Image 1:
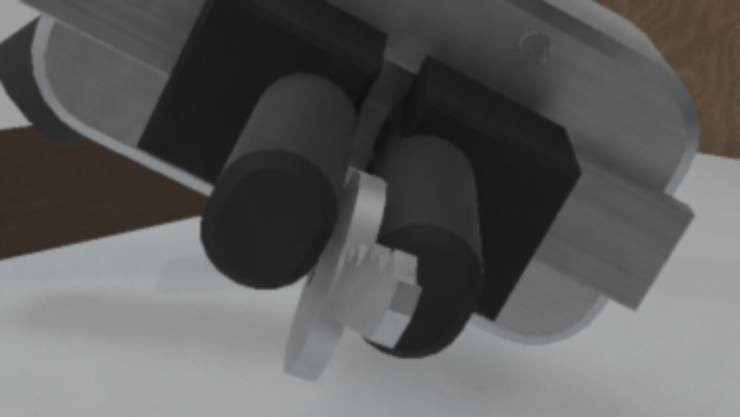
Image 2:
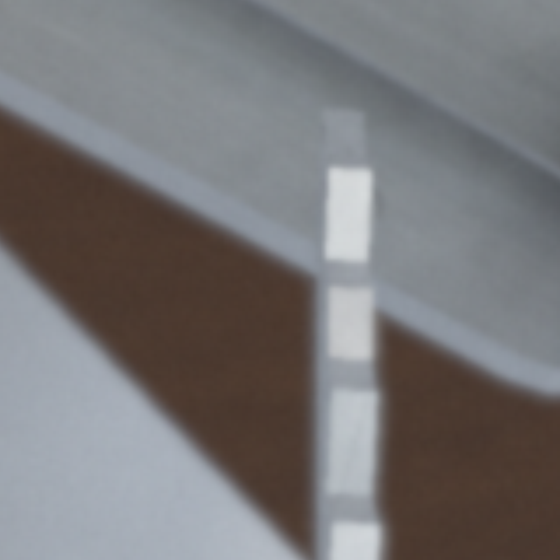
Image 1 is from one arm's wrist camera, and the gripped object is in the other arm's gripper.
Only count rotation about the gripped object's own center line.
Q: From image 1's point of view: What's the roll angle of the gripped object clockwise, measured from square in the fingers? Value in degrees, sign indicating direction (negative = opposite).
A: -6
